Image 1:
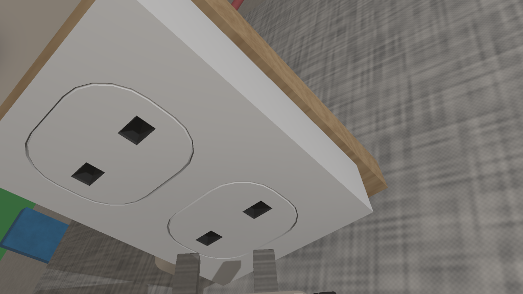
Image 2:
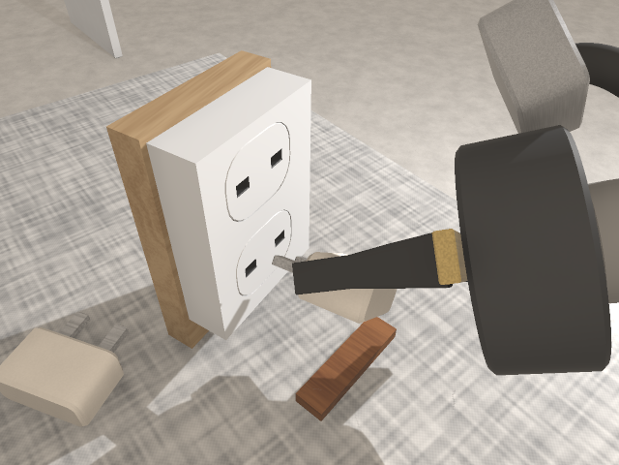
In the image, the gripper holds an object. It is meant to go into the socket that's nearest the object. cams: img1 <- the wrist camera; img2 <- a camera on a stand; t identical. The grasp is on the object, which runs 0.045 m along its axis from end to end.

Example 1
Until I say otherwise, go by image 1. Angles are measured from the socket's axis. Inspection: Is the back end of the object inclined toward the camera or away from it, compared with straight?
The back end is inclined 3° toward the camera.
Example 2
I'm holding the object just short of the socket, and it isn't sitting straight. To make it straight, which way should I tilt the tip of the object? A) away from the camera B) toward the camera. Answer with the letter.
B
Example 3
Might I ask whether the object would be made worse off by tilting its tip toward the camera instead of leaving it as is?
No
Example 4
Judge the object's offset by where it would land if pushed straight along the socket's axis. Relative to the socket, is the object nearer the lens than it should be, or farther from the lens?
Nearer
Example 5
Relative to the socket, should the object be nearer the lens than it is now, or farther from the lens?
Farther
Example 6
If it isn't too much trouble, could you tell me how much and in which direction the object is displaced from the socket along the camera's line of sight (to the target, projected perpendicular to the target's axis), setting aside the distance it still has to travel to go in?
1.4 mm toward the camera
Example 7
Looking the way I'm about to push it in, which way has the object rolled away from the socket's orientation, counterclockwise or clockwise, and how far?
Clockwise, 42°.
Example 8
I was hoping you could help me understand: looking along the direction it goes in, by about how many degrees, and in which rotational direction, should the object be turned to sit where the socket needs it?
42° counterclockwise
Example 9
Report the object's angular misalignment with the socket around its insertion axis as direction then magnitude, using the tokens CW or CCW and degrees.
CW 42
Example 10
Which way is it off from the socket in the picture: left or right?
Left
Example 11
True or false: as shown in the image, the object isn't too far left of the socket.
False
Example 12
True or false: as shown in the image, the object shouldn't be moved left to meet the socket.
True
